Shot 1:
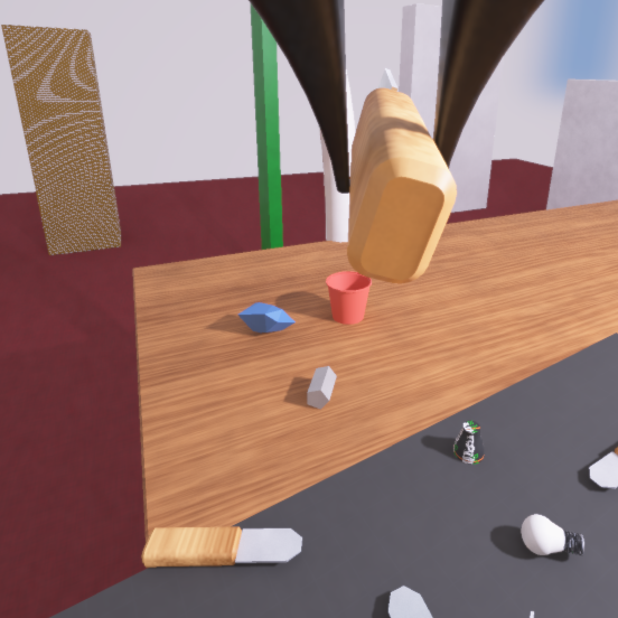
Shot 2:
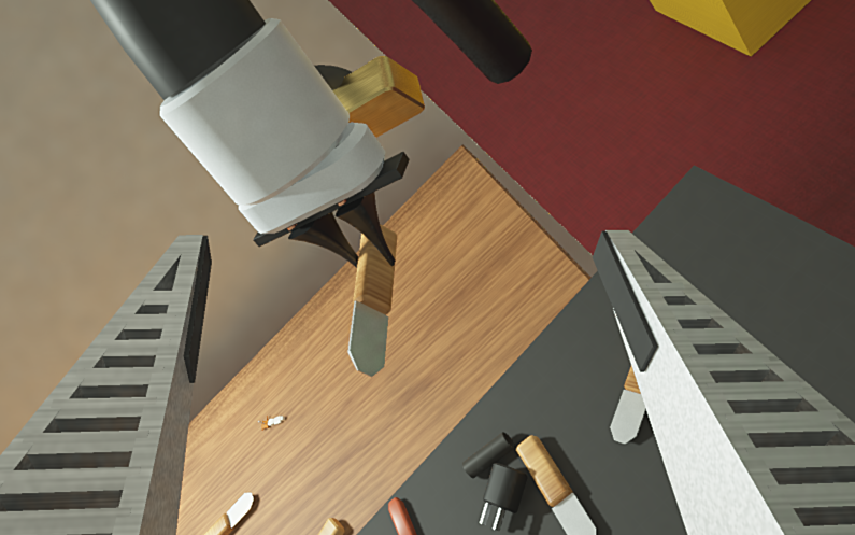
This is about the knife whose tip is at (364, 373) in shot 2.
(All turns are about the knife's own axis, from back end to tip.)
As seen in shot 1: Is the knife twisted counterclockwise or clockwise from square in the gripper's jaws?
clockwise
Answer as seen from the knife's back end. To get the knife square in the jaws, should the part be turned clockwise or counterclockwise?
counterclockwise
